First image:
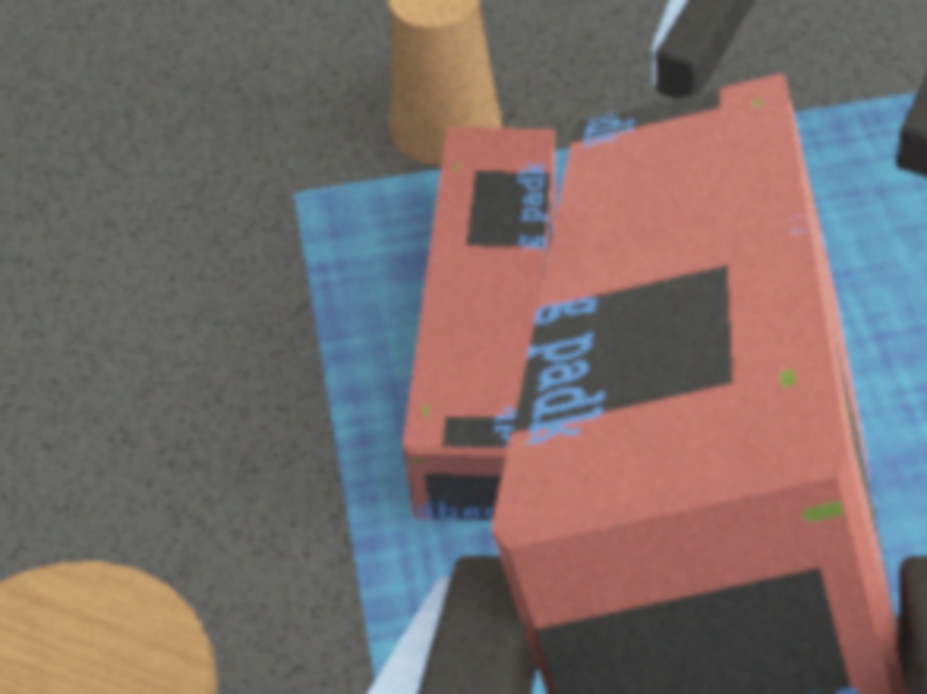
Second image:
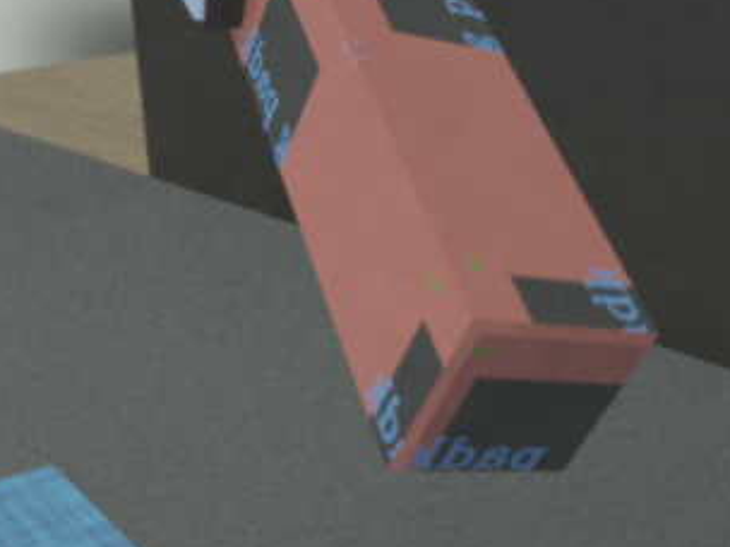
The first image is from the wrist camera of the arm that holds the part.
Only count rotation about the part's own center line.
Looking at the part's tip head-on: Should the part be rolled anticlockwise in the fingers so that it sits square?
Yes
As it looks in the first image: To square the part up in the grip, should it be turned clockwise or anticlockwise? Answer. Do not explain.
Clockwise
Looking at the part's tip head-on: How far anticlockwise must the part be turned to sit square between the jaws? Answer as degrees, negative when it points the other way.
13.7
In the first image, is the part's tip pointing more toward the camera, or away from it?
Away
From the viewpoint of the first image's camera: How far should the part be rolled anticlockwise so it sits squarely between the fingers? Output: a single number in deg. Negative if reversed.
-13.7
